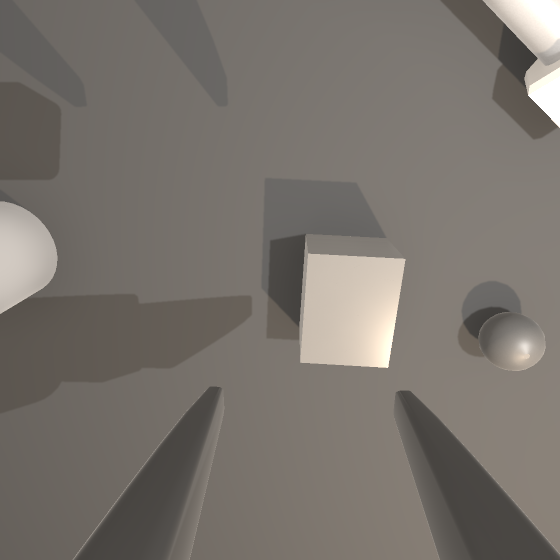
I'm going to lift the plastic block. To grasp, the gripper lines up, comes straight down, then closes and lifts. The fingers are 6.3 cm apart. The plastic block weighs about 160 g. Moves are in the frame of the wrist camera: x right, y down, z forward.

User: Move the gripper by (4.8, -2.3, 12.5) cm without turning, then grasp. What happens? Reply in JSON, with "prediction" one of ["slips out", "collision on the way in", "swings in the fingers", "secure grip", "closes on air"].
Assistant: {"prediction": "collision on the way in"}
